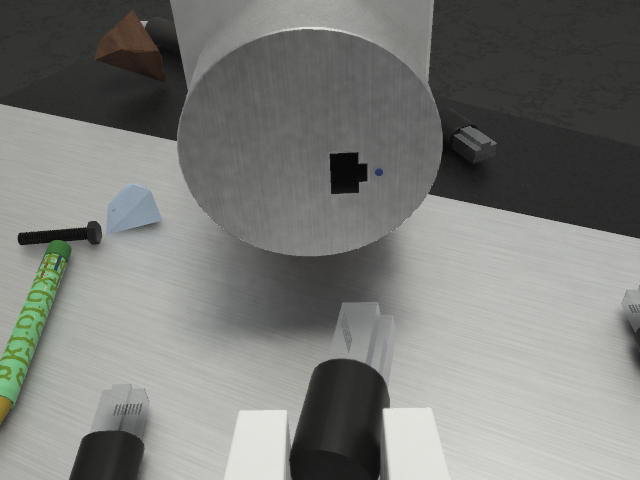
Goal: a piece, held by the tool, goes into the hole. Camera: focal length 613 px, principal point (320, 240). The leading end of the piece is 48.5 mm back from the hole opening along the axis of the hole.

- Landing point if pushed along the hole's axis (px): (349, 178)
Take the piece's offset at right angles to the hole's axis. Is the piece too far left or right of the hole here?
right
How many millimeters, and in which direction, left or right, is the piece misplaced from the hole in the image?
1.1 mm, right
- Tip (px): (365, 323)
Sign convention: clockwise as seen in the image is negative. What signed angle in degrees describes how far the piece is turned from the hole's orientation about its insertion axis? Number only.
10
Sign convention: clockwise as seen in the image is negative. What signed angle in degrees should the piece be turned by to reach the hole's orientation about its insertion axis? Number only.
-10
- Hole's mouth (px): (344, 173)
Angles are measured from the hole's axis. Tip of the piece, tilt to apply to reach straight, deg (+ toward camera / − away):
2°
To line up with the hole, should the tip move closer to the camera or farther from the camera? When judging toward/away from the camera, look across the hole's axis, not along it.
Closer
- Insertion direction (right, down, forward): [-0.02, -0.64, 0.77]
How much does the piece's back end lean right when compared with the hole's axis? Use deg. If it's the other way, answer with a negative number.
-14
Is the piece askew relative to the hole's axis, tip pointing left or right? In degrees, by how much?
Right, 14°
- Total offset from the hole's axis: 1.8 mm
